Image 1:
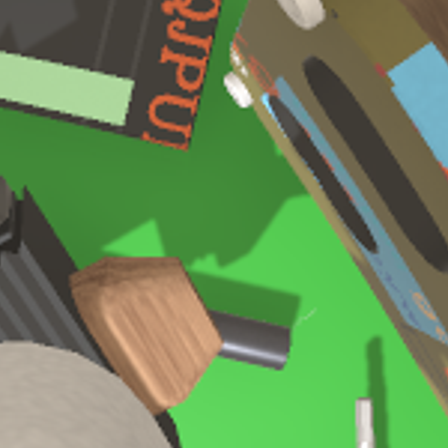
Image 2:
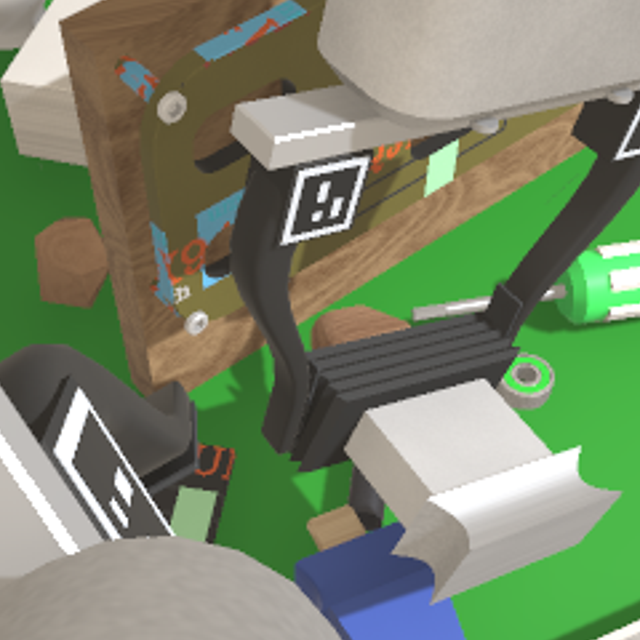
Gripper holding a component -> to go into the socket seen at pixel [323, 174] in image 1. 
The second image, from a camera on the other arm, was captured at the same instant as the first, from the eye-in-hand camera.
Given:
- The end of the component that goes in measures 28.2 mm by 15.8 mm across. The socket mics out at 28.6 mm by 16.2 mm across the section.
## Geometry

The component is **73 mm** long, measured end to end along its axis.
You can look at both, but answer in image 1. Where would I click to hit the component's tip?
(201, 300)
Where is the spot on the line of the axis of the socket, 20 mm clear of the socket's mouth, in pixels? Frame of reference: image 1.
(215, 249)
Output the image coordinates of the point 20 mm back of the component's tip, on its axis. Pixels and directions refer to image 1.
(96, 355)
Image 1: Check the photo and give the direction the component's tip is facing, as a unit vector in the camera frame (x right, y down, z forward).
[0.86, -0.47, -0.22]
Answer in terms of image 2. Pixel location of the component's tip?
(338, 322)
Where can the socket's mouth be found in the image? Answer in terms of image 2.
(250, 237)
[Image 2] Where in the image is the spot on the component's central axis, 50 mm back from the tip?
(462, 469)
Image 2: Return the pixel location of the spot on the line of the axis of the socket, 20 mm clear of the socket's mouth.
(301, 284)
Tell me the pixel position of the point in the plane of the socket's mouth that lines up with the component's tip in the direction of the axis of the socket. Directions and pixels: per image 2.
(272, 261)
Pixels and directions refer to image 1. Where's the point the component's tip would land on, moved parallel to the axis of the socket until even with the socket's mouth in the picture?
(331, 211)
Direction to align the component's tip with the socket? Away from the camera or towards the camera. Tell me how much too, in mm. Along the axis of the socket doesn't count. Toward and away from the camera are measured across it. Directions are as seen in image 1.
Towards, 13.7 mm
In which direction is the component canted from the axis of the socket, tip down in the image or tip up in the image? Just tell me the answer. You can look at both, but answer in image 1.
Down
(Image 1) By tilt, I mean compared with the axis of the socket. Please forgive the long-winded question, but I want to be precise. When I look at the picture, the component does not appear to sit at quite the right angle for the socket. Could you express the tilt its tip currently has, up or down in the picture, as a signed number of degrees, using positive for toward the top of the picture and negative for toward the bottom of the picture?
-6°
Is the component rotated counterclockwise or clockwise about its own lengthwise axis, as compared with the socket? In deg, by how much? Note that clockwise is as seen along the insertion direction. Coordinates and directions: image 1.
Clockwise, 21°
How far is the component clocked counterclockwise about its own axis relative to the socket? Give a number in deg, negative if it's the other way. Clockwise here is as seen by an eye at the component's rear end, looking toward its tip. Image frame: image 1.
-21
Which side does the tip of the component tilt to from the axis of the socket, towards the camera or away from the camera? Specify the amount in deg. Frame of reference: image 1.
Towards, 1°
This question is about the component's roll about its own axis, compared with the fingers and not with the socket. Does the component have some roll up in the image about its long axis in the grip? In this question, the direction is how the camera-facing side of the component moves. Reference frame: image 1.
No
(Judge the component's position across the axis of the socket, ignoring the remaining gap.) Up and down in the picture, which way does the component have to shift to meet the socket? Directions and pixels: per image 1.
Up
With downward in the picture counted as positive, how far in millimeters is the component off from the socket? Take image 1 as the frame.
+5.4 mm
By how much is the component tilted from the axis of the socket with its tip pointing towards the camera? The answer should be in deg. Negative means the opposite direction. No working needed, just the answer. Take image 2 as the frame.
-1
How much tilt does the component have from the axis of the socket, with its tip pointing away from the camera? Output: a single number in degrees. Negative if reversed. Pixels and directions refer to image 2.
1
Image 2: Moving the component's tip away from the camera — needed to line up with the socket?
No
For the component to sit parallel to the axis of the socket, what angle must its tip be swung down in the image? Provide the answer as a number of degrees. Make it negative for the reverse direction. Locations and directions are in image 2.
6
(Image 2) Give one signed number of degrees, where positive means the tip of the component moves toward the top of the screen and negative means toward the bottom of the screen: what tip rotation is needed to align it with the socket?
-6
